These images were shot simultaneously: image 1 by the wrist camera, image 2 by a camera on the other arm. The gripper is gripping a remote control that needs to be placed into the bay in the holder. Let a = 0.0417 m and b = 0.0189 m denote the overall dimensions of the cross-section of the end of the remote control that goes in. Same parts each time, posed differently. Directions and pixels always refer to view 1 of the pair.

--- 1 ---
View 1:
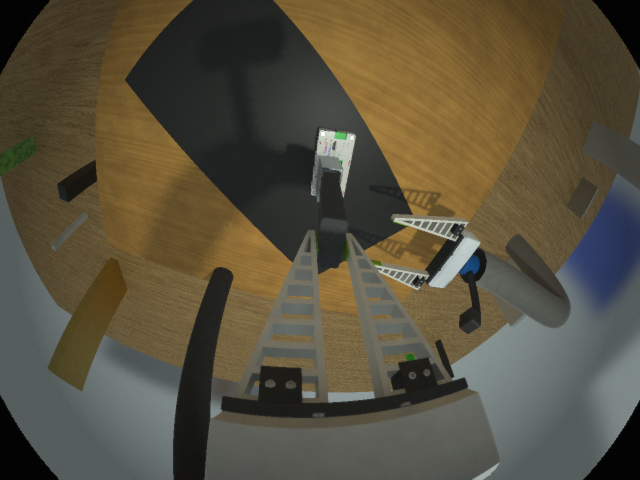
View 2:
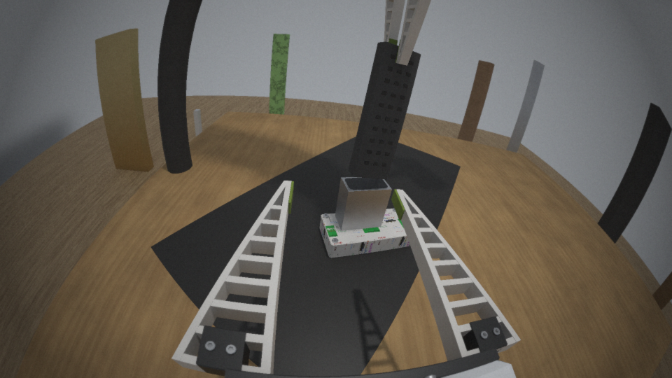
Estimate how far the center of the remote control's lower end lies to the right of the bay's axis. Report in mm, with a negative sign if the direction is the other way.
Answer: -2.2
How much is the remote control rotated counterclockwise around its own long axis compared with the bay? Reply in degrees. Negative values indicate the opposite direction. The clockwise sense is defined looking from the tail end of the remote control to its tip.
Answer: 0.0
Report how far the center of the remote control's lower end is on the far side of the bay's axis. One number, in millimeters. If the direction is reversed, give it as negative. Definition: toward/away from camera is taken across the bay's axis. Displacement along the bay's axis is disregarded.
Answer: -1.7
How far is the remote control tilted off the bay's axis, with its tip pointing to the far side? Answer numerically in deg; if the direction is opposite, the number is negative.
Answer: +7.6
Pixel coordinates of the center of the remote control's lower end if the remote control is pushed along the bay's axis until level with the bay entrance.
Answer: (327, 185)
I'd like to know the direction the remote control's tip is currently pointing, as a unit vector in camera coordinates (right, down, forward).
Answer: [0.02, -0.49, 0.87]

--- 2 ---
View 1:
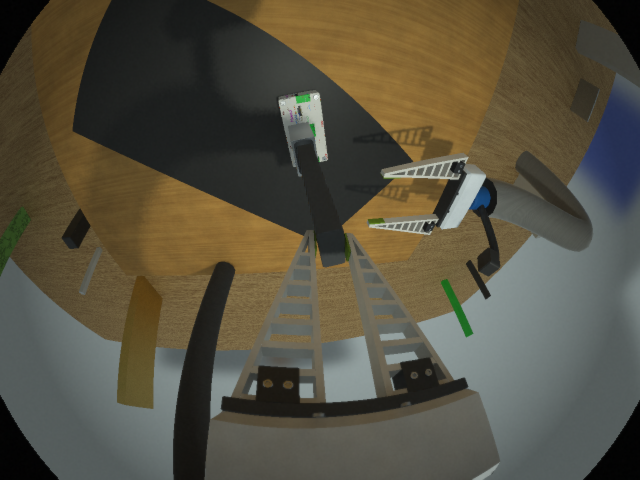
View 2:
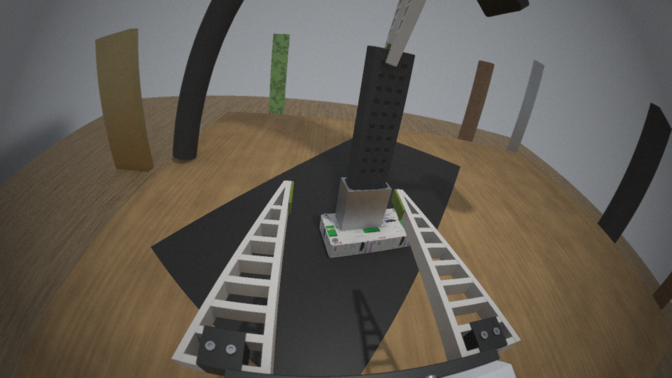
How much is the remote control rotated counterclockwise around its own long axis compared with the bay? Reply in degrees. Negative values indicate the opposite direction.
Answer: 0.0
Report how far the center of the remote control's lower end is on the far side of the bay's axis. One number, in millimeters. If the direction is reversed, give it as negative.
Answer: +1.3
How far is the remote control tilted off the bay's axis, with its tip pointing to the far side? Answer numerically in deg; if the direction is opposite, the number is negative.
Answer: +0.1
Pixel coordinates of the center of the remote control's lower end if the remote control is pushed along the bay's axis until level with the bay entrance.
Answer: (306, 158)
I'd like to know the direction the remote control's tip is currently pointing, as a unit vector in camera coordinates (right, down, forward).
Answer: [-0.19, -0.73, 0.66]

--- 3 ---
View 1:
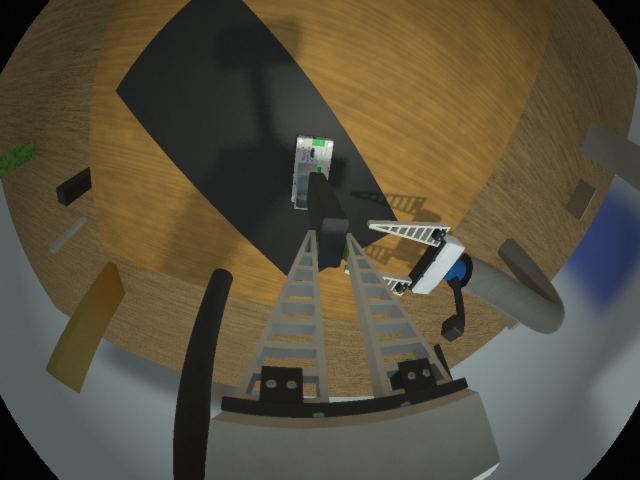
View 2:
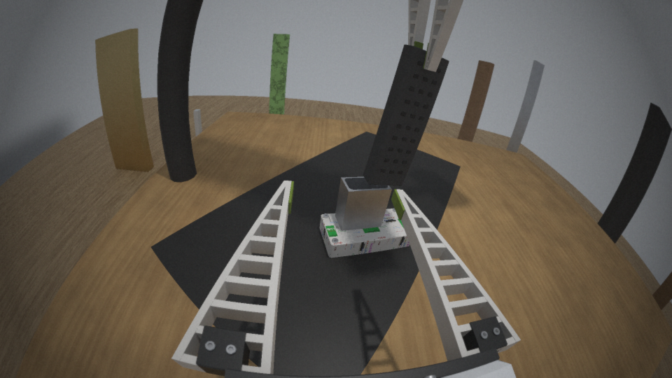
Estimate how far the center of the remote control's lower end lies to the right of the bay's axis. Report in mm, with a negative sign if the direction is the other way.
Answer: +12.7
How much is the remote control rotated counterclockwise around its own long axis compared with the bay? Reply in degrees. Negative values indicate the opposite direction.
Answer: 0.0
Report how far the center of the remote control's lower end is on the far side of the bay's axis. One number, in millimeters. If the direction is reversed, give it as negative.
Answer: -10.6
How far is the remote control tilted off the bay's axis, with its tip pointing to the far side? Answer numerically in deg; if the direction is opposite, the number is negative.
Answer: +5.4
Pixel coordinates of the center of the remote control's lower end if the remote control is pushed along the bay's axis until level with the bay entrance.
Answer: (314, 185)
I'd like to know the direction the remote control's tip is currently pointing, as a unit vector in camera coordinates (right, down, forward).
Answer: [-0.11, -0.49, 0.87]

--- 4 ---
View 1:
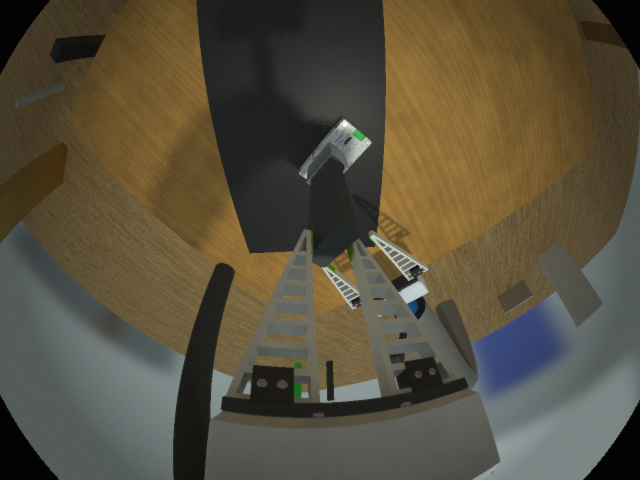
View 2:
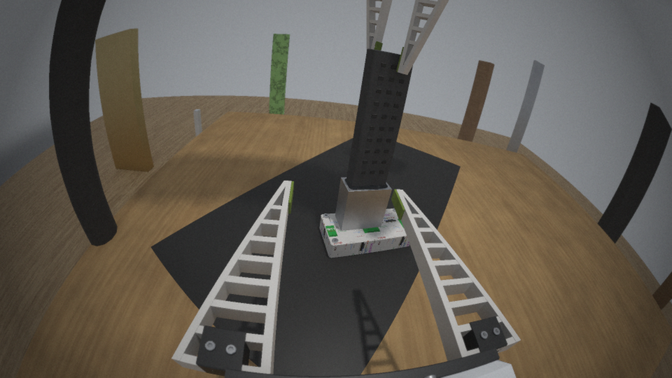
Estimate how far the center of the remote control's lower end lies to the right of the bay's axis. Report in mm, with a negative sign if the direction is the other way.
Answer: -1.3
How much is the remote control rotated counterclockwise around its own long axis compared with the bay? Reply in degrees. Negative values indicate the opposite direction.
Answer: 0.0
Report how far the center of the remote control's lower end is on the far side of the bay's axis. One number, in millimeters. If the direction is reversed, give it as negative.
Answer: -1.3
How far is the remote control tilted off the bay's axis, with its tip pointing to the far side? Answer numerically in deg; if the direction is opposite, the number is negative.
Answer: +0.1
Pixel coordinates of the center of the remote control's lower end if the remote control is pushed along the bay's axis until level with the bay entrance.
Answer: (326, 173)
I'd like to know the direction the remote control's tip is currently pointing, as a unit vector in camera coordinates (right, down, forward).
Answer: [-0.01, -0.62, 0.78]
